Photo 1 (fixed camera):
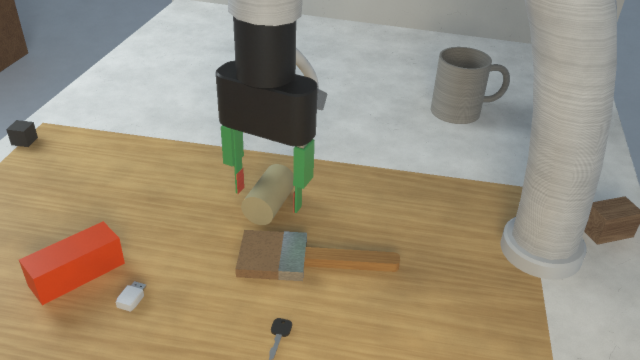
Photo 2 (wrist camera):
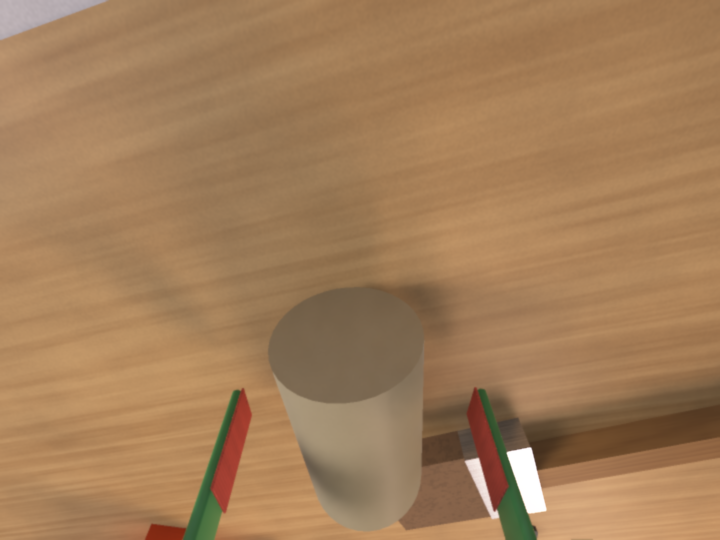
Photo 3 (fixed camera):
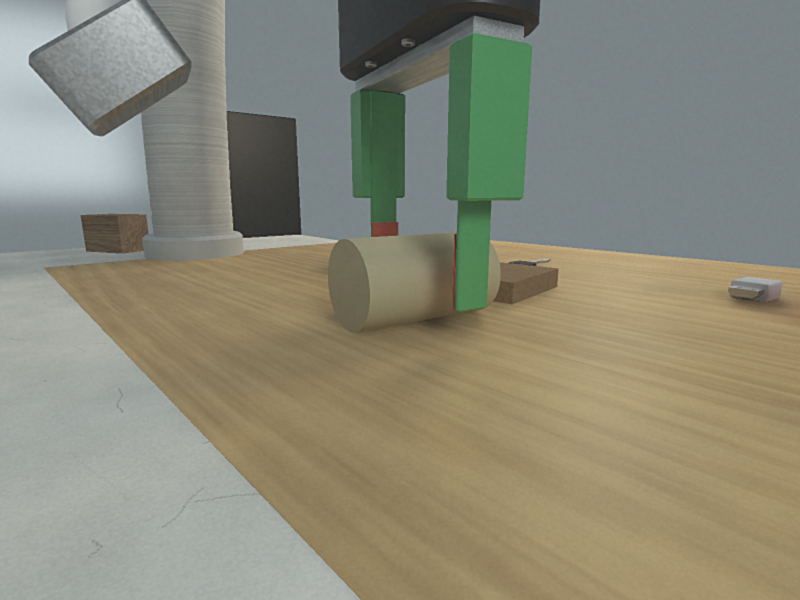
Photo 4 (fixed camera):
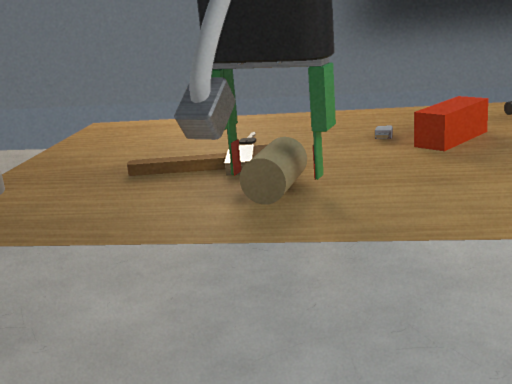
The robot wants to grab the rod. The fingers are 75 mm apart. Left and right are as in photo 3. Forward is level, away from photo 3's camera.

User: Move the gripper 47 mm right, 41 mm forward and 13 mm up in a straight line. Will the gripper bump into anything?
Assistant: No.
